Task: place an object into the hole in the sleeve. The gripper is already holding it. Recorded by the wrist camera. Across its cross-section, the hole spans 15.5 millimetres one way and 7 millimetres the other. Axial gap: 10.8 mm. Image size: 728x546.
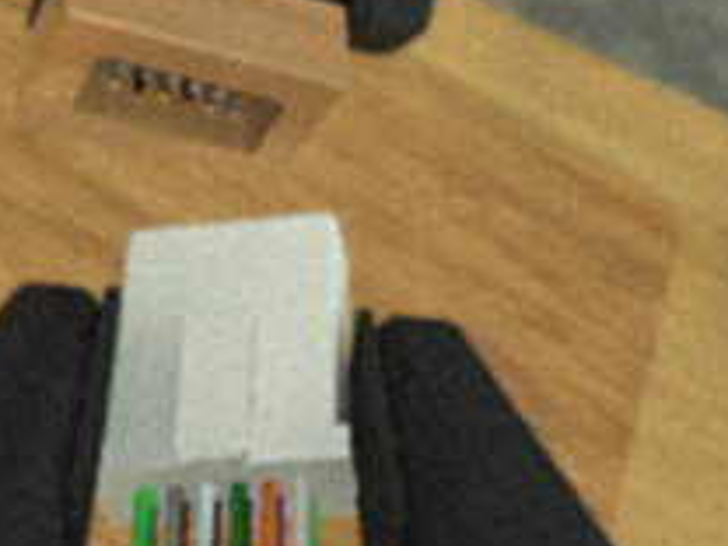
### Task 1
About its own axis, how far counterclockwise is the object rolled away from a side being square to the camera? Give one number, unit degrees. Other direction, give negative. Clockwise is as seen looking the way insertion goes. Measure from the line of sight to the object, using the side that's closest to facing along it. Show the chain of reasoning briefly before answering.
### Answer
Across its leading end, its midline runs from [138, 255] to [340, 238]
Square to the camera, that would run from [135, 241] to [341, 252]
So it's rolled about 13° counterclockwise
Final answer: 13

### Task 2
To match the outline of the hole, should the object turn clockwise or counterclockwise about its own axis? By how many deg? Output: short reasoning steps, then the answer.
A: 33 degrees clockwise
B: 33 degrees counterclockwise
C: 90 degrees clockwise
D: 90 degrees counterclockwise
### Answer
Across its leading end, its midline runs from [138, 255] to [340, 238]
Matched to the hole, that would run from [141, 219] to [332, 273]
So it's rolled about 33° counterclockwise
Final answer: A

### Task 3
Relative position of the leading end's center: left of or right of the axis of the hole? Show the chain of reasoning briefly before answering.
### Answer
Leading end at [238, 246], hole at [178, 107]
Gap along the axis ≈ 10.8 mm
Pushed straight in, it lands at [238, 128]
Its miss has a component of 59.9 px right
Scale that way ≈ 12.78 px/mm
Offset = 59.9 / 12.78 = 4.7 mm
Final answer: Right

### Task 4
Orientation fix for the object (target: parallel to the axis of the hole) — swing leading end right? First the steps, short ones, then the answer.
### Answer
Leading end at [238, 246]
10 mm back along its center line: [232, 373]
If it were straight, that would be at [239, 376]
The difference has a component of 7.4 px left
At about 14.93 px/mm, that's 7.4 / 14.93 = 0.5 mm
Its rear end leans asin(0.5 / 10) = 3° that way, so its leading end points right
Final answer: No

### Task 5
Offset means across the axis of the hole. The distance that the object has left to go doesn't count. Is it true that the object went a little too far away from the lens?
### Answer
Yes

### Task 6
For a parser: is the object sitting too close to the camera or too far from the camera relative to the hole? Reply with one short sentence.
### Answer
It is too far from the camera.

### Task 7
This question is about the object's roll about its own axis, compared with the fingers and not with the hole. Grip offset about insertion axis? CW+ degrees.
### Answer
-17°

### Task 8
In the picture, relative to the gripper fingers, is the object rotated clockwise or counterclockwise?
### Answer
It's rotated counterclockwise.

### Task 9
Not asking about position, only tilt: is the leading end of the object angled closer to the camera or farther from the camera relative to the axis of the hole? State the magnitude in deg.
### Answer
Farther, 2 degrees

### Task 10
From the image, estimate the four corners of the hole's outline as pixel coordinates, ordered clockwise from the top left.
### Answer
[97, 54], [288, 103], [253, 156], [69, 110]

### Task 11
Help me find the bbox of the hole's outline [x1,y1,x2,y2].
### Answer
[69, 54, 288, 156]

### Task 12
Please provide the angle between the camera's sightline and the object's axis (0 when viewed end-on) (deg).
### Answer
54 degrees

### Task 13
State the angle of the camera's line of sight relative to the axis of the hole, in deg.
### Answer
51 degrees

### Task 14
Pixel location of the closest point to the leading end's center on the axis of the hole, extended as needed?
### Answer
[174, 226]
